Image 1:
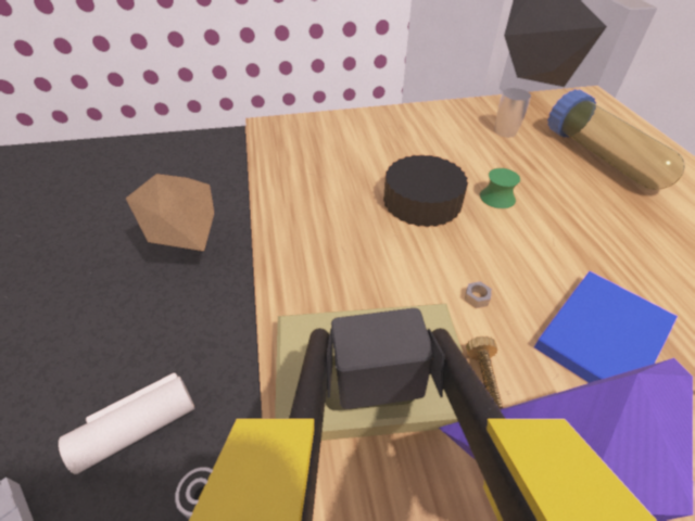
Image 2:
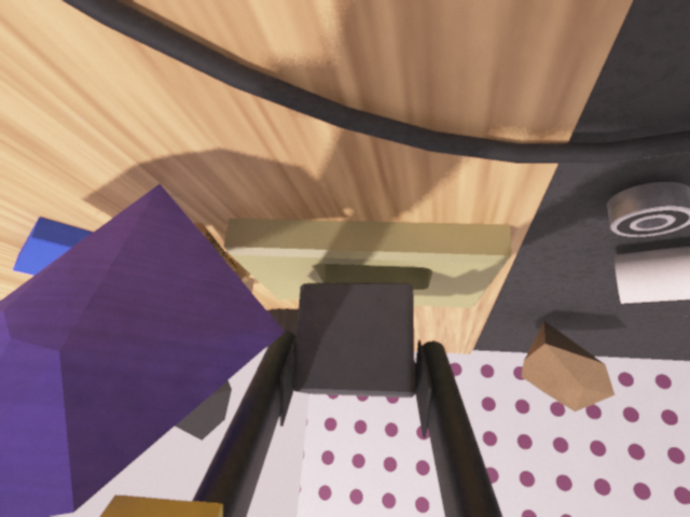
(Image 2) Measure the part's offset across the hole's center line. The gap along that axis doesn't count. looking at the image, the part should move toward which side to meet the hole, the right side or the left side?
the right side
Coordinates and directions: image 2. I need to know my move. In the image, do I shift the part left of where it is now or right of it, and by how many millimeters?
Right of it, 4.7 mm
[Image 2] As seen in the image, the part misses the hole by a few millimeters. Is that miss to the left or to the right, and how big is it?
To the left, 4.7 mm
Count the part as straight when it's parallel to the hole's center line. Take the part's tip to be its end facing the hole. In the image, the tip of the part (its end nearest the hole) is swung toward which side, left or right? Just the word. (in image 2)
left
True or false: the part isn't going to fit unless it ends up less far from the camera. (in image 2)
False
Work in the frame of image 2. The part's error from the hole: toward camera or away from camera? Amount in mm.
Toward camera, 3.2 mm.
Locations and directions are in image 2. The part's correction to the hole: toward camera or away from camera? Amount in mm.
Away from camera, 3.2 mm.
